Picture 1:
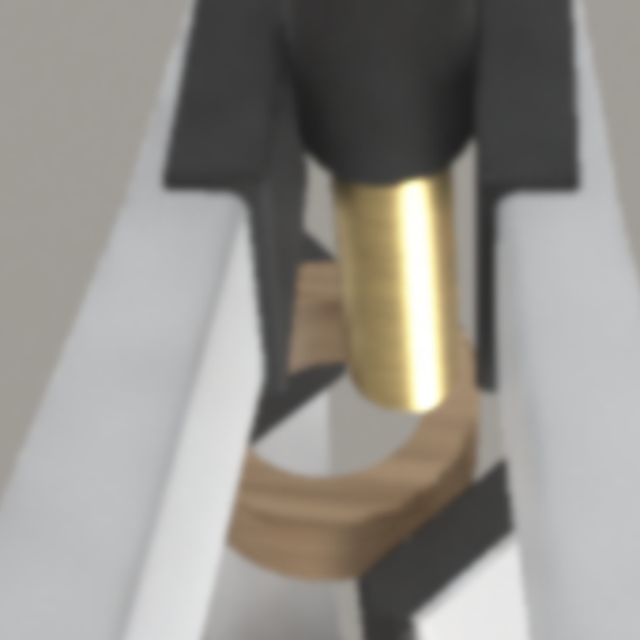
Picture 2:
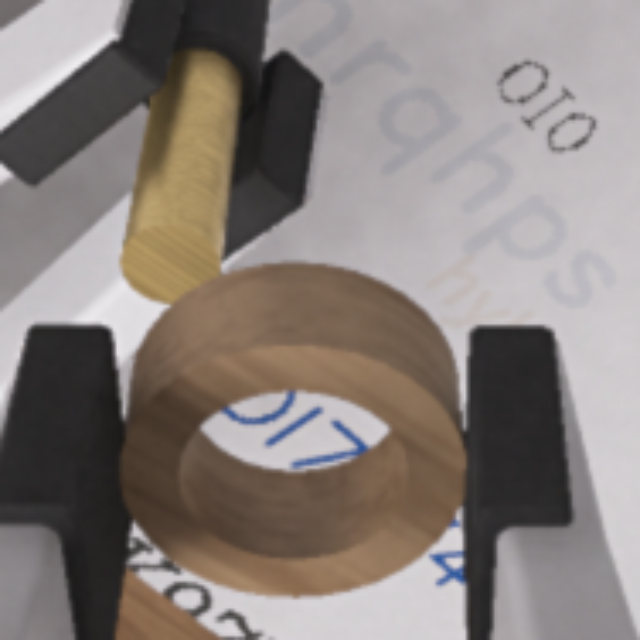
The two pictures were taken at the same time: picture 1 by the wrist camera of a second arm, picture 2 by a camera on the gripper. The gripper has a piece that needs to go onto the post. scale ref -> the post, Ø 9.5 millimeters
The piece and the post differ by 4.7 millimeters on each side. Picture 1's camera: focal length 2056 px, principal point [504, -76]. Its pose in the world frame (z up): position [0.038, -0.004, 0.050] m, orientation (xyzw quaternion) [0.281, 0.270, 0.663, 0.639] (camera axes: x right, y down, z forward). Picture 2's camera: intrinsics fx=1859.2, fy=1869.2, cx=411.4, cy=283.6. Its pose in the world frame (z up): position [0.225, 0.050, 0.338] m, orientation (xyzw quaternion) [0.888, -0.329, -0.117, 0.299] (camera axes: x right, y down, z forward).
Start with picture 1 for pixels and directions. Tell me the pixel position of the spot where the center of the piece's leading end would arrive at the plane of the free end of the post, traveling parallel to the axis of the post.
[315, 269]
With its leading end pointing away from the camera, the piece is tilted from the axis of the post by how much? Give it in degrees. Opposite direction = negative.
-2
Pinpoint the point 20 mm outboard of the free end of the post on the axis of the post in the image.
[413, 487]
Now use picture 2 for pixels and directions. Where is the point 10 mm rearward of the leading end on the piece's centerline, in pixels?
[294, 471]
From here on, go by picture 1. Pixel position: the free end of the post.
[404, 362]
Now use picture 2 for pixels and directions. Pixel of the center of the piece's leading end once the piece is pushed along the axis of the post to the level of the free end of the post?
[304, 261]
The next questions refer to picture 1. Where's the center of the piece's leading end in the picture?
[328, 385]
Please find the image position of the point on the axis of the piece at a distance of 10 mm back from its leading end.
[333, 440]
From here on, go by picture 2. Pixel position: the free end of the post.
[170, 265]
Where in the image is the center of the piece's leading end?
[295, 390]
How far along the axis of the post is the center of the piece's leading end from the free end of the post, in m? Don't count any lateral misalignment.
0.0183 m
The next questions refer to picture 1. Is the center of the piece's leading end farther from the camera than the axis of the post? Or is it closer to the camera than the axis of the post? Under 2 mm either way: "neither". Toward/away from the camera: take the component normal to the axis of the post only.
farther
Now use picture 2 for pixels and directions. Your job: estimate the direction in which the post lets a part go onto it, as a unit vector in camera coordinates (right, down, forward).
[-0.01, -0.62, 0.78]
